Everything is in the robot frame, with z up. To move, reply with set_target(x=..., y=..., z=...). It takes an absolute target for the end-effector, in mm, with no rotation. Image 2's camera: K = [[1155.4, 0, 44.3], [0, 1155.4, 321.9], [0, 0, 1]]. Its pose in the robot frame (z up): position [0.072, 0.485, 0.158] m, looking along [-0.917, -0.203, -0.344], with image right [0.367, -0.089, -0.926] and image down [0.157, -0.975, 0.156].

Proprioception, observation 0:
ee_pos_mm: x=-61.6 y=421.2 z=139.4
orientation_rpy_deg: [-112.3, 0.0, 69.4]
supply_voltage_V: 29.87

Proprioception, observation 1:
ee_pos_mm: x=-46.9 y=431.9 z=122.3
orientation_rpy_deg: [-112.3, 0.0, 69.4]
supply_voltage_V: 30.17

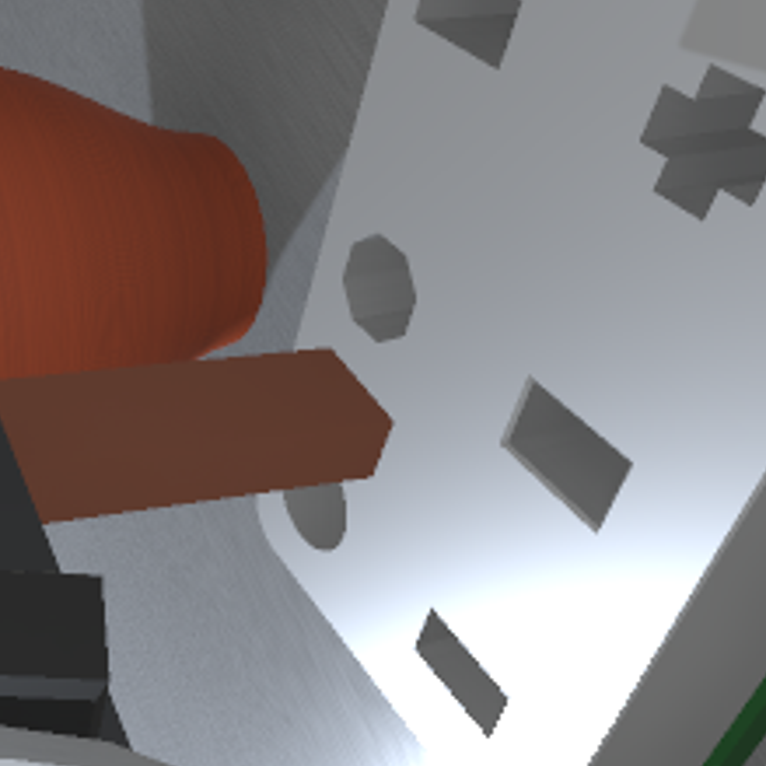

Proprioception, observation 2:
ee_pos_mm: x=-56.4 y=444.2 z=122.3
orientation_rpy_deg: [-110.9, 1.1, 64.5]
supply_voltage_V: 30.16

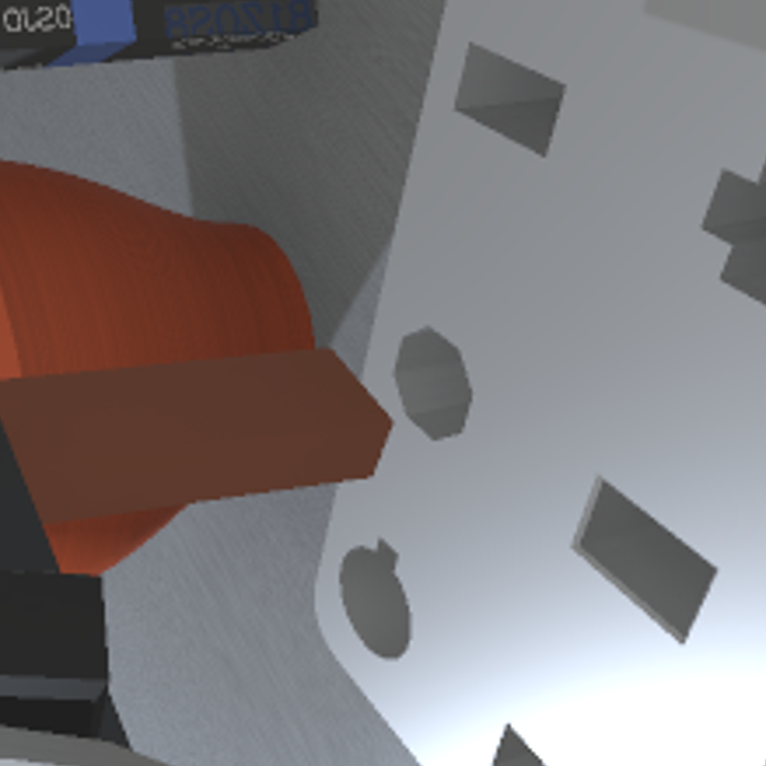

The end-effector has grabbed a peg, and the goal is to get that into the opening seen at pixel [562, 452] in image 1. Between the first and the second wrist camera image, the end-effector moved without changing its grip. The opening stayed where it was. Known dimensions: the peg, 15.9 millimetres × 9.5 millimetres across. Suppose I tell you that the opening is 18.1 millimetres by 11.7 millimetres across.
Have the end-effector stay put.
set_target(x=-56.4, y=444.2, z=122.3)
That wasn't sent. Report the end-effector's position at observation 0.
x=-61.6 y=421.2 z=139.4
